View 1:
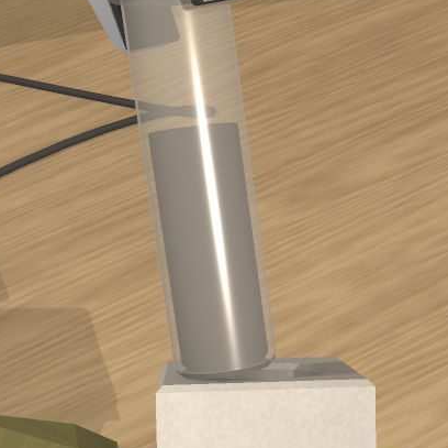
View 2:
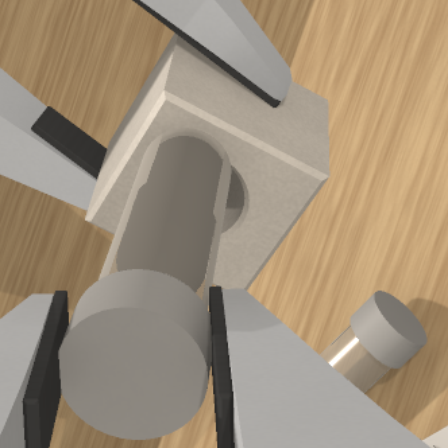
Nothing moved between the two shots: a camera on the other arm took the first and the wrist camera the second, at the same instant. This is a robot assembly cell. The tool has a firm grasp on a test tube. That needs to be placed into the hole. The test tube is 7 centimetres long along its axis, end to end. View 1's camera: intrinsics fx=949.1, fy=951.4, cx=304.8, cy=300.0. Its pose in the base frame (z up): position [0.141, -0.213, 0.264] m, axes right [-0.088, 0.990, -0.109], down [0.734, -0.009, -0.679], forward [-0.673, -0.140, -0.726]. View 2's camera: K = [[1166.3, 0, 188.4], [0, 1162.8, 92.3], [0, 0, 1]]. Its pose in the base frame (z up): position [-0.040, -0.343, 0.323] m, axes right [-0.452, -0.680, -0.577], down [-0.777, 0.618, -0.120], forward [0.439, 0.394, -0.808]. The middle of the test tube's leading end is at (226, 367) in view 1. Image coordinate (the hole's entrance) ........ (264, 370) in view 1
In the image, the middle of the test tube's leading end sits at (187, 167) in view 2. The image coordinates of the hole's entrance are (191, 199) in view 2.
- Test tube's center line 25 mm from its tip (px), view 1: (205, 215)
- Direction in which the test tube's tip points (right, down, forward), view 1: [0.13, 0.98, 0.13]
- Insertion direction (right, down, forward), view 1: [0.02, 1.00, 0.05]
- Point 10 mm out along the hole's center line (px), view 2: (186, 228)
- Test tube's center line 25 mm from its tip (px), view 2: (171, 225)
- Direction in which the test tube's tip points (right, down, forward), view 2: [0.10, -0.33, 0.94]
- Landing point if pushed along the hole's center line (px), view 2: (187, 164)
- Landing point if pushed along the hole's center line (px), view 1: (226, 375)
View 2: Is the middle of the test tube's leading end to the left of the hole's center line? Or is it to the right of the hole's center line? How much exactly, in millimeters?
Left, 2.0 mm
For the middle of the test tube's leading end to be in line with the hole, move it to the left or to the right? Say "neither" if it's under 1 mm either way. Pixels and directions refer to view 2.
Right
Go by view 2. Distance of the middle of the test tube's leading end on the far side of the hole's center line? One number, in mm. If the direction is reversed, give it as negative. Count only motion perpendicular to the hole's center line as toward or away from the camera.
-7.5
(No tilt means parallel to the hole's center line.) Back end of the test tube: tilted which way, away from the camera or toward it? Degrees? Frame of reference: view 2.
Toward the camera, 8°
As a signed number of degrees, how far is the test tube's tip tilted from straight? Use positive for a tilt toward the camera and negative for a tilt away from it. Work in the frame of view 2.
-8°
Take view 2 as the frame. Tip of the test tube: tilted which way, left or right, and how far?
2° to the right
